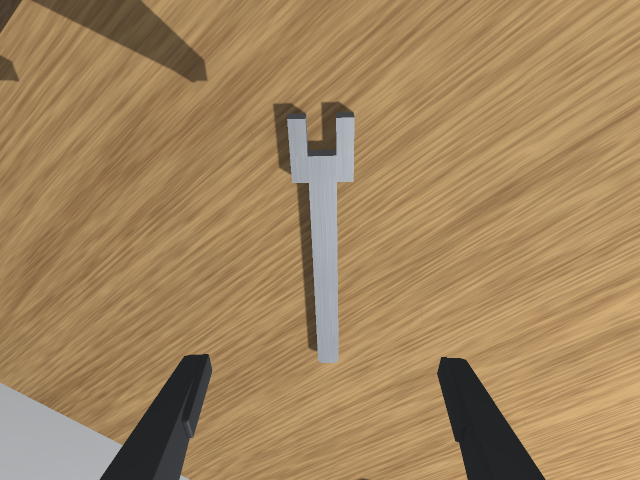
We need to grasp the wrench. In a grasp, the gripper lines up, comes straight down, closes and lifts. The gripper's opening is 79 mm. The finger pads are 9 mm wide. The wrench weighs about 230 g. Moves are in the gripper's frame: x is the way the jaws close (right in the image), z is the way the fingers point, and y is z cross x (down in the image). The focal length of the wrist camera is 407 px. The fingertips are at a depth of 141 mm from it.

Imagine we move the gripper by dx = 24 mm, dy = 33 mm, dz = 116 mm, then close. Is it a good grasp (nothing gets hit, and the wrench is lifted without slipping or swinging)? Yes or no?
Yes

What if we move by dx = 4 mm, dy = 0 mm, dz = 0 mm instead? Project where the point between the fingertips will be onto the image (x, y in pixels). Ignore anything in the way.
(335, 363)

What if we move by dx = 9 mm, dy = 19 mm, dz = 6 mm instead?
(346, 383)

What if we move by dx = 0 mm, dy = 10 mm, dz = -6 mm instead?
(323, 396)

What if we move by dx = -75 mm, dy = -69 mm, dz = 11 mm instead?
(57, 164)

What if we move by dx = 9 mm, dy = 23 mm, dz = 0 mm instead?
(348, 403)

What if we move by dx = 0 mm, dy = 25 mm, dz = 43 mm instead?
(324, 325)

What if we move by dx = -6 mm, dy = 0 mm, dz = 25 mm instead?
(308, 312)

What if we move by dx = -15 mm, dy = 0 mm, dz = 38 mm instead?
(290, 290)
